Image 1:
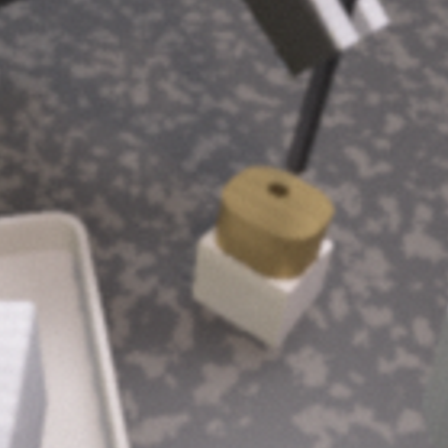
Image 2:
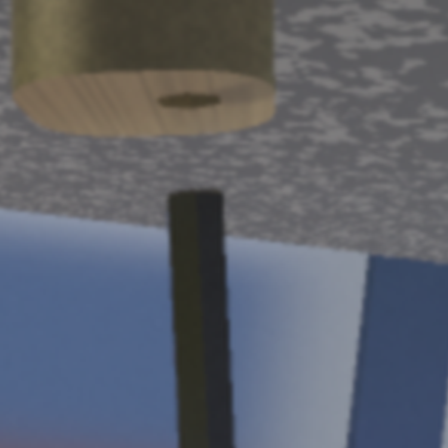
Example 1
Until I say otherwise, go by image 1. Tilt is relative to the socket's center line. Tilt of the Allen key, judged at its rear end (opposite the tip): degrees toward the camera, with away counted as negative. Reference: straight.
-1.5°

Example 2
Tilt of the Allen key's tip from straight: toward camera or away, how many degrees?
Toward, 1.5°

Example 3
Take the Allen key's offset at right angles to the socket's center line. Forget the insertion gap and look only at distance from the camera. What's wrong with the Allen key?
Too close to the camera.

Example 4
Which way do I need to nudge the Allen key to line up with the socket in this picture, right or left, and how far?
Left, 3 mm

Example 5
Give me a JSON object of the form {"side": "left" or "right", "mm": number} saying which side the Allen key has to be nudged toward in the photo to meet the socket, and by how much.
{"side": "left", "mm": 3}
